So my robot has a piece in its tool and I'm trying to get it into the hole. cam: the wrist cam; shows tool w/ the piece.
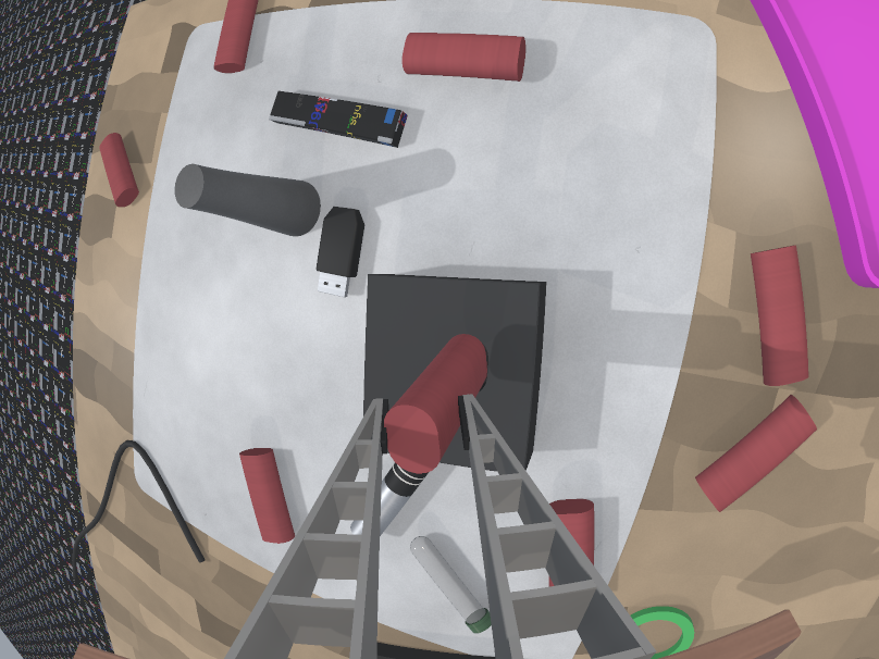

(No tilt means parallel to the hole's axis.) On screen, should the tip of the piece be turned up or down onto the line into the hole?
down
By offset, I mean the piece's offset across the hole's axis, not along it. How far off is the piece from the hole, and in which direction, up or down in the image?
4 mm up
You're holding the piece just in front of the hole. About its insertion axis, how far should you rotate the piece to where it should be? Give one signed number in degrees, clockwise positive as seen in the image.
+5.4°
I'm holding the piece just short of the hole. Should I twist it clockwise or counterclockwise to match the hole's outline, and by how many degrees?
Clockwise, 5.4 degrees.
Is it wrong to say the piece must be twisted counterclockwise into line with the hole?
Yes
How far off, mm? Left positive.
-3 mm
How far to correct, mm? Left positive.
3 mm
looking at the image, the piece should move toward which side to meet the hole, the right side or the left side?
the left side
